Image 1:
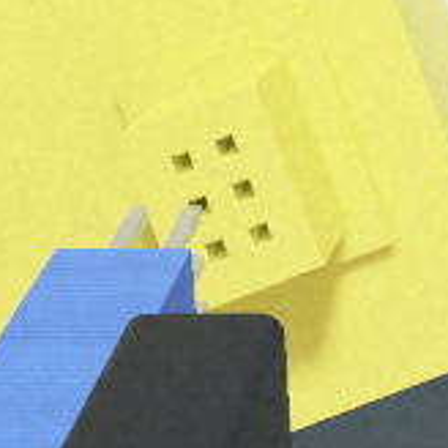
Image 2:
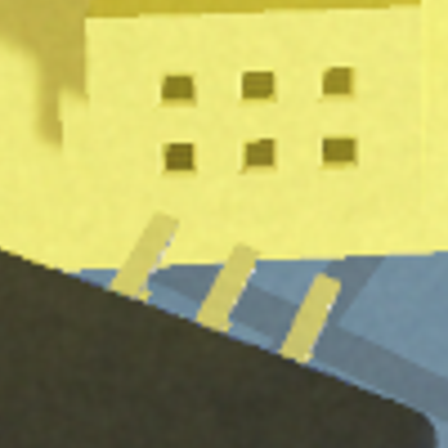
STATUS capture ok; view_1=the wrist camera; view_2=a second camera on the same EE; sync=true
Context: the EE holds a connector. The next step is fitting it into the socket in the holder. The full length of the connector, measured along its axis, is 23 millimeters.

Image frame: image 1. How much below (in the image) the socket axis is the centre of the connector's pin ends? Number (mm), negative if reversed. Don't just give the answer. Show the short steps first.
Tip at (170, 260), socket at (220, 200)
Gap along the axis ≈ 9.4 mm
Pushed straight in, it lands at (221, 200)
Its miss has a component of 0.0 px up in the image
Scale that way ≈ 18.48 px/mm
Offset = 0.0 / 18.48 = 0.0 mm
So: 0.0
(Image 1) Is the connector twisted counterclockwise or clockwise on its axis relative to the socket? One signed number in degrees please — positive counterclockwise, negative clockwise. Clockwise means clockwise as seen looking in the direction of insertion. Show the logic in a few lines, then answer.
Across its tip, its midline runs from (136, 261) to (204, 260)
Matched to the socket, that would run from (139, 271) to (201, 249)
So it's rolled about 20° clockwise
So: -20
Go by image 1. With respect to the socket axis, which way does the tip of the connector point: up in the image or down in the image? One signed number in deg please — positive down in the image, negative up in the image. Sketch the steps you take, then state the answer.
Tip at (170, 260)
10 mm back along its center line: (104, 384)
If it were straight, that would be at (102, 341)
The difference has a component of 45.3 px down in the image
At about 23.15 px/mm, that's 45.3 / 23.15 = 2.0 mm
Its tail end leans asin(2.0 / 10) = 12° that way, so its tip points up in the image
So: -12
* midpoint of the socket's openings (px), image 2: (257, 121)
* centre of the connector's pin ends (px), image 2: (229, 293)
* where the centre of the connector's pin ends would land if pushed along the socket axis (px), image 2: (256, 122)
